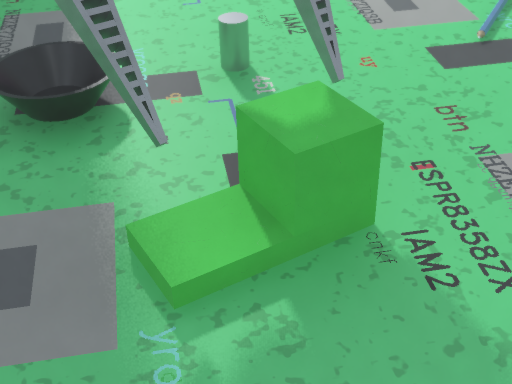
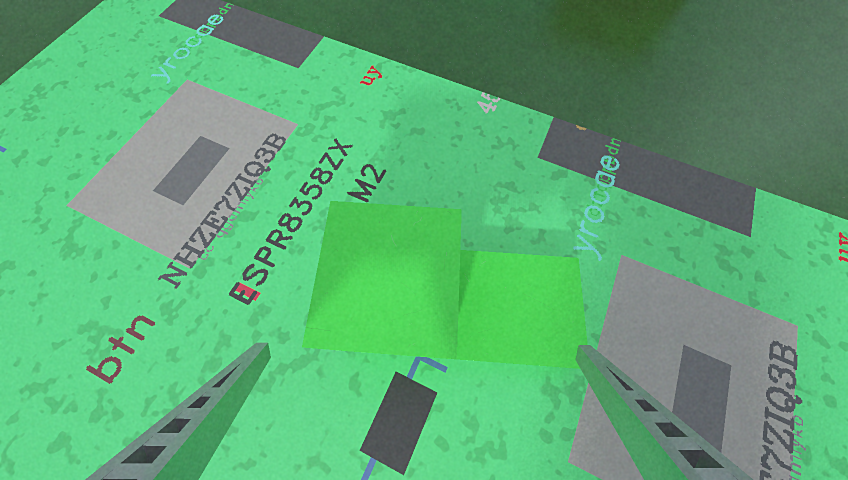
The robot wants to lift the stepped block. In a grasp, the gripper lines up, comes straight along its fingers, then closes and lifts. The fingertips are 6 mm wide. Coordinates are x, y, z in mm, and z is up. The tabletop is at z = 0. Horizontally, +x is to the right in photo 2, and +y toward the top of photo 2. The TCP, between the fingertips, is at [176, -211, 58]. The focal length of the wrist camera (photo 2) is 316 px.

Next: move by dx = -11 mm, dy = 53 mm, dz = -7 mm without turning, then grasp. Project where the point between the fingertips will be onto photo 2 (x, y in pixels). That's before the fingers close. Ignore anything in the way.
[398, 222]

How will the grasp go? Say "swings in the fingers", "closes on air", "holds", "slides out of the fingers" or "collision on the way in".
holds
